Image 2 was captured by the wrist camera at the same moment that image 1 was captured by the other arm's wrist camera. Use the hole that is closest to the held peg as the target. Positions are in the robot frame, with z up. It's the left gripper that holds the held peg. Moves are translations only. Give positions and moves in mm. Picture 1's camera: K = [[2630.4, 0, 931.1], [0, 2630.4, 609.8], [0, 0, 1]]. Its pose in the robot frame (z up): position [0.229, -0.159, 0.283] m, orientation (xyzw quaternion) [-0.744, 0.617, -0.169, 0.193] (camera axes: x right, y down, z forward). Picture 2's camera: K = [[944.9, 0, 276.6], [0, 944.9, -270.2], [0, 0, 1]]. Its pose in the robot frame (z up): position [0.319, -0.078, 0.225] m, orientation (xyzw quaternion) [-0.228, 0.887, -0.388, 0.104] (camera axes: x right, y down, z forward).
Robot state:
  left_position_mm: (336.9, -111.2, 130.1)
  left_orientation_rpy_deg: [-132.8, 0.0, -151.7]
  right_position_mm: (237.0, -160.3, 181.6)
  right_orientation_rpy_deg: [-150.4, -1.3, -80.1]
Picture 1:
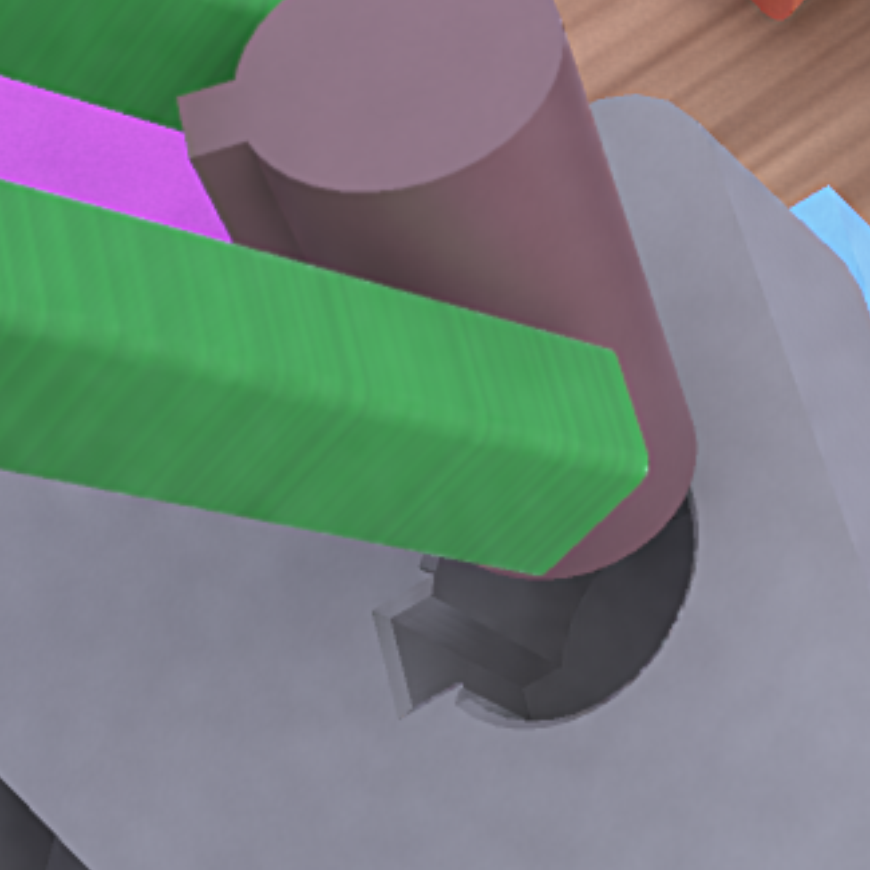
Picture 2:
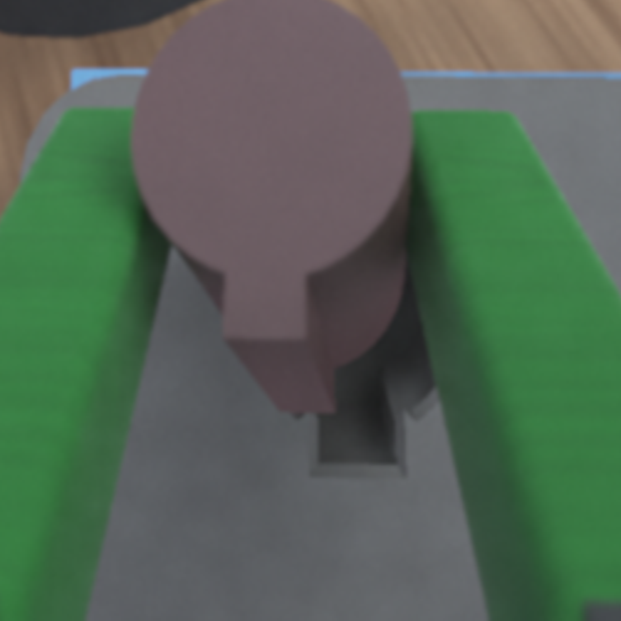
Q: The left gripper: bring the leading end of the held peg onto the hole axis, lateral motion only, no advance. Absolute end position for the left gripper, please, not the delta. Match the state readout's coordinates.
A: (329.9, -109.7, 127.7)

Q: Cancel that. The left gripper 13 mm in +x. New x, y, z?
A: (349.9, -111.2, 130.1)
